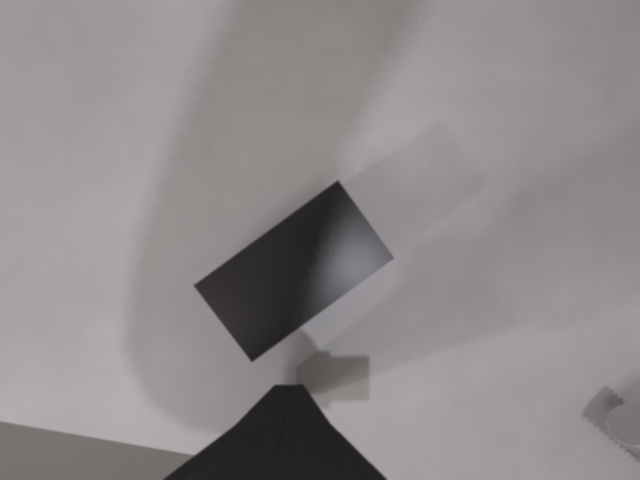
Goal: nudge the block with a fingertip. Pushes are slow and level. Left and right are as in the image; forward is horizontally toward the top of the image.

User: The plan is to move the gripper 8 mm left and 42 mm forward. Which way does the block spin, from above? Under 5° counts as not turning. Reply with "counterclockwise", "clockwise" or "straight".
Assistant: clockwise

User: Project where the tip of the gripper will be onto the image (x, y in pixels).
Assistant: [271, 303]
